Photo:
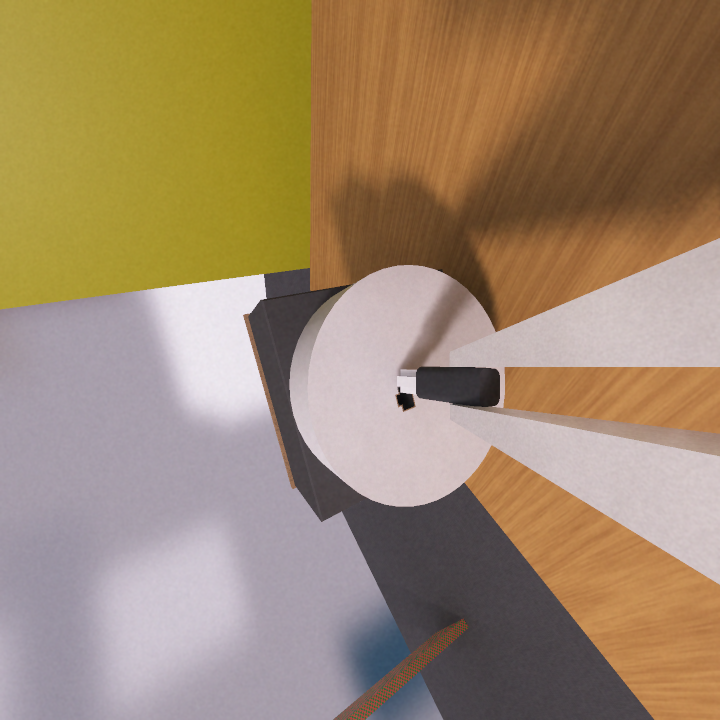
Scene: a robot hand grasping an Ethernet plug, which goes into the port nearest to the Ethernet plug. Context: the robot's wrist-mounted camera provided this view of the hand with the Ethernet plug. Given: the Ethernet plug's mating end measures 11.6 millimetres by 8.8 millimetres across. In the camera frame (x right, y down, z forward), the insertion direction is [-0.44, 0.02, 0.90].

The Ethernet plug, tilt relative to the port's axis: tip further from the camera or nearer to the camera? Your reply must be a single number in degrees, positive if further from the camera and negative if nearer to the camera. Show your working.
If it were straight, the Ethernet plug would be seen about 35° from end-on
It's seen about 39° from end-on
Its tail end leans 39 - 35 = 4° further from the camera, so its tip points nearer to the camera
=> -4
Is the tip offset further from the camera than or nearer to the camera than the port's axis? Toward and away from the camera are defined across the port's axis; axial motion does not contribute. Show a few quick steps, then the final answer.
Tip at x=405, y=380, port at x=406, y=397
Gap along the axis ≈ 1.9 mm
Pushed straight in, it lands at x=403, y=380
Its miss has a component of 5.2 px nearer to the camera
Scale that way ≈ 1.6 px/mm
Offset = 5.2 / 1.6 = 3.2 mm
=> Nearer
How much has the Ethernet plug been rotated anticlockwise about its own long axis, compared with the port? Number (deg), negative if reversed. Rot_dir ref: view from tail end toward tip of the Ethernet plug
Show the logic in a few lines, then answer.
Across its tip, its midline runs from x=405, y=392 to x=405, y=369
Matched to the port, that would run from x=407, y=391 to x=402, y=369
So it's rolled about 15° clockwise
=> -15
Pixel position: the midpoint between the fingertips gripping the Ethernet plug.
x=454, y=385
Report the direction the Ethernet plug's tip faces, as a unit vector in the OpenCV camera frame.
[-0.50, 0.01, 0.86]
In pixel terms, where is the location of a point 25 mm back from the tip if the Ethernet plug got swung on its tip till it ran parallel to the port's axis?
x=437, y=383
